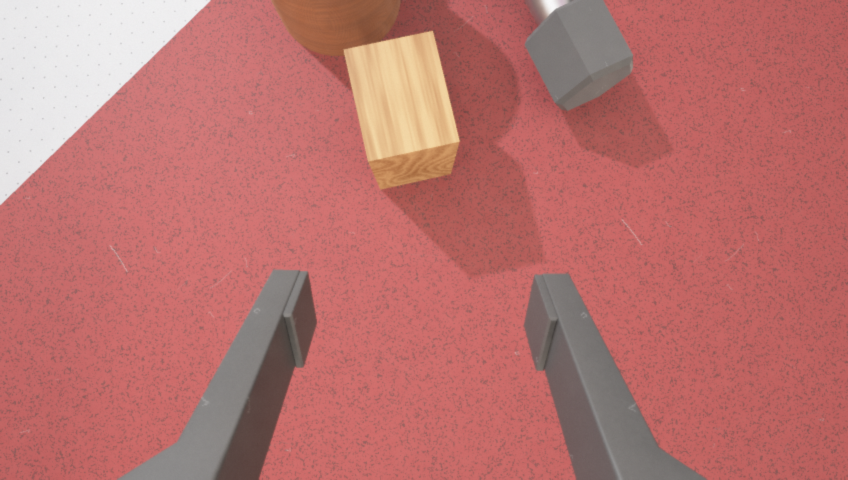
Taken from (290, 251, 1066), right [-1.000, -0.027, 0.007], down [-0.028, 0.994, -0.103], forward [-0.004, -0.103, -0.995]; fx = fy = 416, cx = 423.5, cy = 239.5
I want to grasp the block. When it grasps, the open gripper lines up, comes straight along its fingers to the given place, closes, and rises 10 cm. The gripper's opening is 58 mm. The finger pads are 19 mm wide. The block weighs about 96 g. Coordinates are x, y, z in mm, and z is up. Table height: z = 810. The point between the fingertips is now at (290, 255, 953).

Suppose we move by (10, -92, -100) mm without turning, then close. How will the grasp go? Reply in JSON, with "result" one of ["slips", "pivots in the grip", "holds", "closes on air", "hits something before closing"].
{"result": "holds"}

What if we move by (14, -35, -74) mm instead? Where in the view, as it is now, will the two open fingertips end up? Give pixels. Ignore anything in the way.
(329, 213) and (456, 215)

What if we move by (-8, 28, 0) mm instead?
(337, 406) and (557, 408)

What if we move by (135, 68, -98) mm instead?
(79, 423) and (199, 425)

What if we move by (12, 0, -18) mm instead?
(290, 294) and (475, 296)
